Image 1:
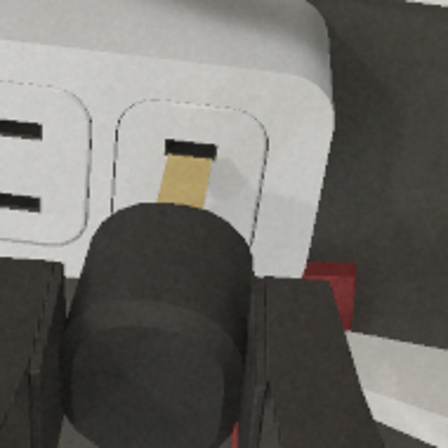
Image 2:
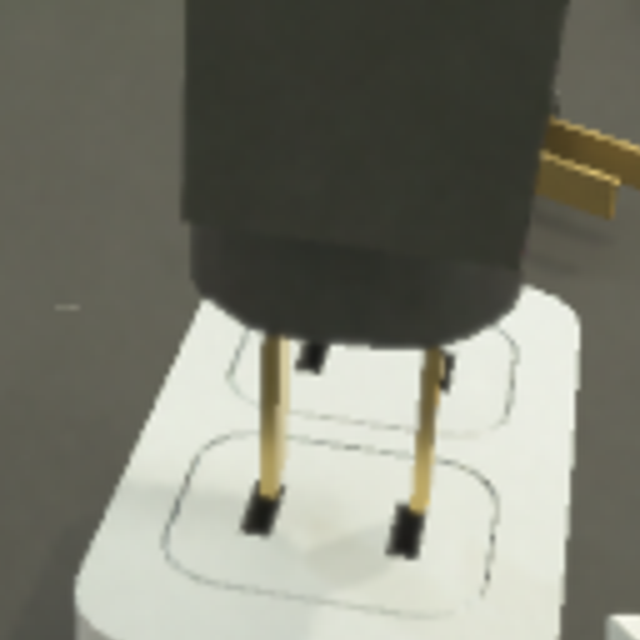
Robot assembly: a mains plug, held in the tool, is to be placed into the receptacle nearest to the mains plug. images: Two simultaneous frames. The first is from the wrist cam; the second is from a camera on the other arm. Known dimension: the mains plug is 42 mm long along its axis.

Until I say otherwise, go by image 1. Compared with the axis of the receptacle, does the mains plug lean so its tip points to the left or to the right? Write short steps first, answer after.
Tip at (187,196)
30 mm back along its center line: (160,329)
If it were straight, that would be at (170,323)
The difference has a component of 8.6 px to the left
At about 7.98 px/mm, that's 8.6 / 7.98 = 1.1 mm
Its back end leans asin(1.1 / 30) = 2° that way, so its tip points to the right
Answer: right
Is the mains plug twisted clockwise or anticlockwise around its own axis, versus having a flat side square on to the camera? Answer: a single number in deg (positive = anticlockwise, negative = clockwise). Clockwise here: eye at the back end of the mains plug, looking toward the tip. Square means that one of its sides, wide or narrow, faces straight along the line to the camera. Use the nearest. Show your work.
Across its tip, its midline runs from (166,194) to (208,199)
Square to the camera, that would run from (166,192) to (208,201)
So it's rolled about 6° anticlockwise
Answer: 6
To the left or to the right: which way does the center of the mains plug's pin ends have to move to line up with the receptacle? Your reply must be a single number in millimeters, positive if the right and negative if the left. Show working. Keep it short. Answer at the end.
Tip at (187,196), receptacle at (186,187)
Gap along the axis ≈ 4.1 mm
Pushed straight in, it lands at (189,182)
Its miss has a component of 2.0 px to the right
Scale that way ≈ 6.67 px/mm
Offset = 2.0 / 6.67 = 0.3 mm
Answer: -0.3
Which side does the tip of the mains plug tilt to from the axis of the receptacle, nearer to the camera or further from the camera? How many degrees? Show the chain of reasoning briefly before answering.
Tip at (187,196)
30 mm back along its center line: (160,329)
If it were straight, that would be at (170,323)
The difference has a component of 7.0 px further from the camera
At about 6.21 px/mm, that's 7.0 / 6.21 = 1.1 mm
Its back end leans asin(1.1 / 30) = 2° that way, so its tip points nearer to the camera
Answer: nearer, 2°
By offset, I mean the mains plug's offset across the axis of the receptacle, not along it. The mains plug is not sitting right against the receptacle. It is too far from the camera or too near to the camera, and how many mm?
Too near to the camera, by 0.9 mm.
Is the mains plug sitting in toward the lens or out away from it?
in
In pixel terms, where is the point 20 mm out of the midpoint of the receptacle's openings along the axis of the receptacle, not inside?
(175,264)
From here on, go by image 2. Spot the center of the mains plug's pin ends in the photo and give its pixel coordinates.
(347,486)
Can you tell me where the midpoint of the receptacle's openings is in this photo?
(334,519)
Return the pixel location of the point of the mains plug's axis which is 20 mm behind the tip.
(357,277)
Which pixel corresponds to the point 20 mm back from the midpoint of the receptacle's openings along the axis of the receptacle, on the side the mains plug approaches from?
(351,323)
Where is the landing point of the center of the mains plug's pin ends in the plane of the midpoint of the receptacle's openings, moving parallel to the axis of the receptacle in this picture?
(343,523)
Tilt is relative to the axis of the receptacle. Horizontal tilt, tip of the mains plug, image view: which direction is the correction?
Left
